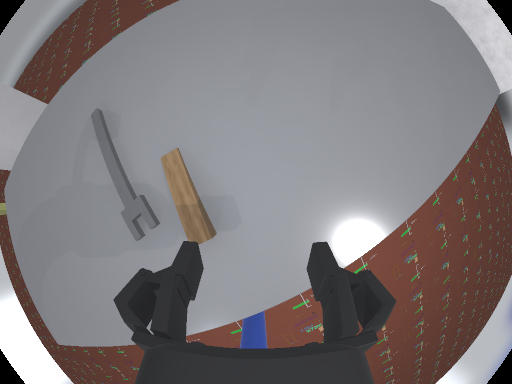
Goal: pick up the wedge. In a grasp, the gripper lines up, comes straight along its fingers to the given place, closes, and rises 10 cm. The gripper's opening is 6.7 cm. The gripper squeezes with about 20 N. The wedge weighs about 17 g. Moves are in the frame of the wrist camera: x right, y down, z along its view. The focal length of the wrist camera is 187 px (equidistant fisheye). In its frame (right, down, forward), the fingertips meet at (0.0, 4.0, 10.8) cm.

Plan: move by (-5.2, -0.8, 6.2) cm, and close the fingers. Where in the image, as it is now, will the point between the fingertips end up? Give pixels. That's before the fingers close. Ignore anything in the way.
(200, 225)

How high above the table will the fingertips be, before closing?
1.1 cm

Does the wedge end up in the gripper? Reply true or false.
true

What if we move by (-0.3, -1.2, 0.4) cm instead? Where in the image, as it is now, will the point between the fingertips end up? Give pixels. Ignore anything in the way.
(250, 237)

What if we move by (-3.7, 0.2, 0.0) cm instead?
(196, 258)

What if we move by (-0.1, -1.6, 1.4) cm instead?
(254, 228)

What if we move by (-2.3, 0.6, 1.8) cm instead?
(223, 256)

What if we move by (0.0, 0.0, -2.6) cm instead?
(254, 277)

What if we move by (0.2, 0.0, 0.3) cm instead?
(259, 256)

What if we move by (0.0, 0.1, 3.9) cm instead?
(255, 242)

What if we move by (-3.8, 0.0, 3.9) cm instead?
(209, 240)
